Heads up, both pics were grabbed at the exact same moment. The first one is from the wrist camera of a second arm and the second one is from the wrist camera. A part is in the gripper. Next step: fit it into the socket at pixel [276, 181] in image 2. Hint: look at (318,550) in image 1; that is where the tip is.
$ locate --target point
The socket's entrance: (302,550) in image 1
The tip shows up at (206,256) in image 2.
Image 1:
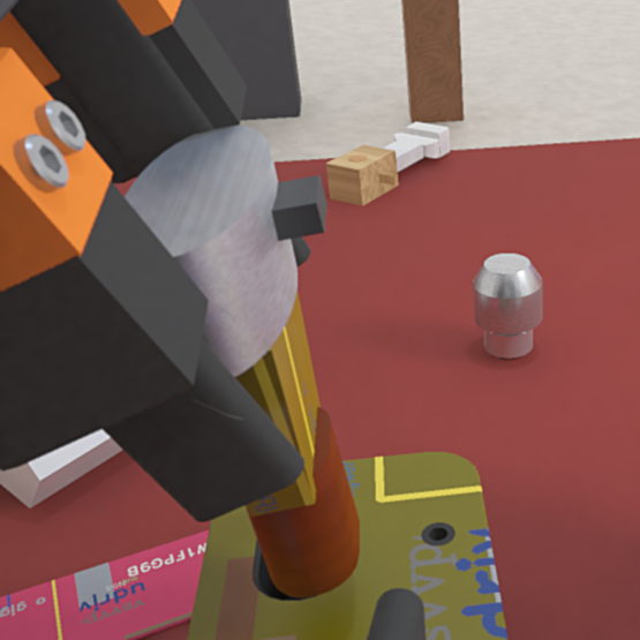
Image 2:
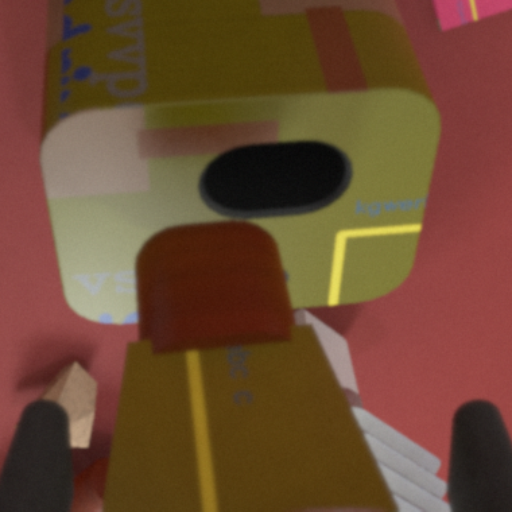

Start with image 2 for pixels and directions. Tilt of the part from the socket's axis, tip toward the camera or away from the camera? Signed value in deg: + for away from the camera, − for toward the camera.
7

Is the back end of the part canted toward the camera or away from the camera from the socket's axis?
toward

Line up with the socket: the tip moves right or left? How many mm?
right, 13 mm

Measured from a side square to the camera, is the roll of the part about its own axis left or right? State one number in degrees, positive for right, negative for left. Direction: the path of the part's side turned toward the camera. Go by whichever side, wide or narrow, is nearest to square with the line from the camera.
5

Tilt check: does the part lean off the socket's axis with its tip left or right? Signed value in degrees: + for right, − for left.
-1

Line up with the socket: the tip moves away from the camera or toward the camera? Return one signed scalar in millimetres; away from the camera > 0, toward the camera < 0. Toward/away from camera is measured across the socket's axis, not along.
-3

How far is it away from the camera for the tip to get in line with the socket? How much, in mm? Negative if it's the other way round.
-3
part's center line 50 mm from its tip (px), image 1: (241,314)
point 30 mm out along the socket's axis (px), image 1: (282,427)
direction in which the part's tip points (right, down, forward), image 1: [0.12, 0.87, 0.49]
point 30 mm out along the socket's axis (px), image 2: (305,327)
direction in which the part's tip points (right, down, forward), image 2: [-0.13, -0.57, 0.81]
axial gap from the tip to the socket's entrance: 11 mm
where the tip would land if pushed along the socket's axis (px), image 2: (201,205)
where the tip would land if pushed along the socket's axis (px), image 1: (324,595)
